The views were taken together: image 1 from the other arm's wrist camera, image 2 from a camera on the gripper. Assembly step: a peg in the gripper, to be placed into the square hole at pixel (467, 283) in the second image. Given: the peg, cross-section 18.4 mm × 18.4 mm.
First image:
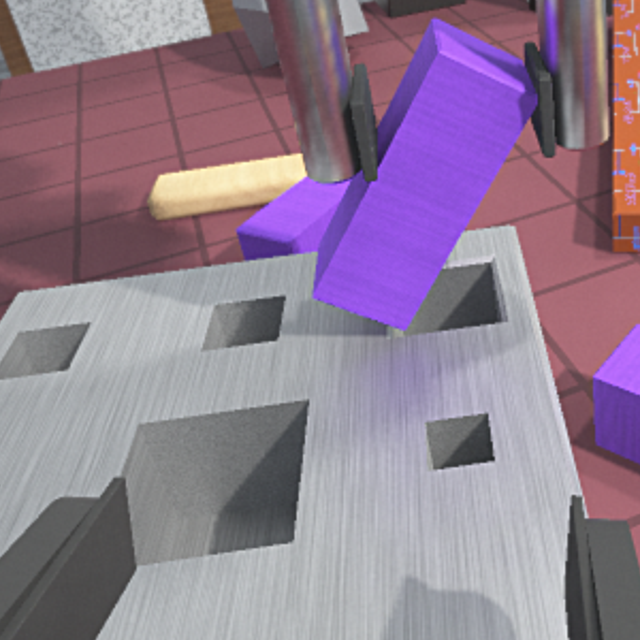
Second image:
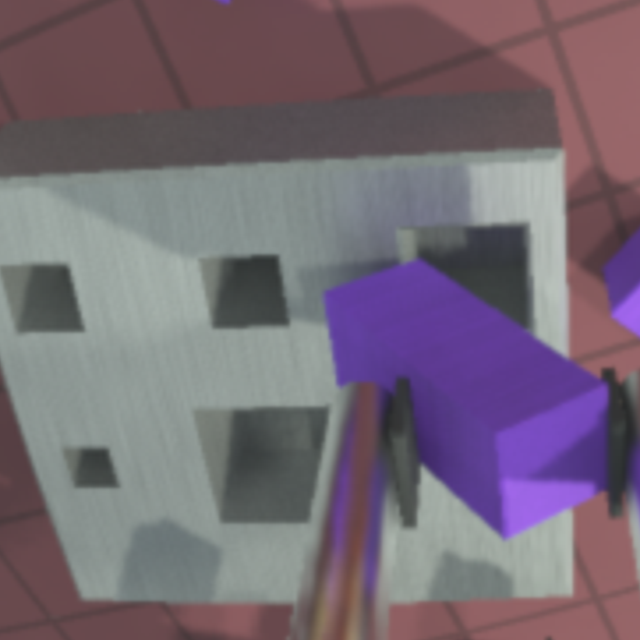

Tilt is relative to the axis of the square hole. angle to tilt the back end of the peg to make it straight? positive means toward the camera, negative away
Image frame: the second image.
-8.1°
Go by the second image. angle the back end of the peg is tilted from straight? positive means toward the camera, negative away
+8.1°
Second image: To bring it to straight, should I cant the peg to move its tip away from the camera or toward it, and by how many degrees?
Tip toward the camera, 8.1°
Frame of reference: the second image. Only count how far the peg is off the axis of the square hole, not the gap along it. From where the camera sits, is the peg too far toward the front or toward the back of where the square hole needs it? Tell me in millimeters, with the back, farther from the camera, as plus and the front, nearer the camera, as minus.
+5.6 mm
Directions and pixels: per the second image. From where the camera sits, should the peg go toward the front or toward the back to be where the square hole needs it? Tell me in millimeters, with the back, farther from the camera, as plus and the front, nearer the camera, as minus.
-5.6 mm
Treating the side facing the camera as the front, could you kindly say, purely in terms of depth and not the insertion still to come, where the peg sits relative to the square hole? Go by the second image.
Behind it
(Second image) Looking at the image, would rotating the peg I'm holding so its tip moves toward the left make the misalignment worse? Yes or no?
Yes
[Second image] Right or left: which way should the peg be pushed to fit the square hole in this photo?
It should be pushed to the right.
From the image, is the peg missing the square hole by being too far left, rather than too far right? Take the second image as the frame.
Yes
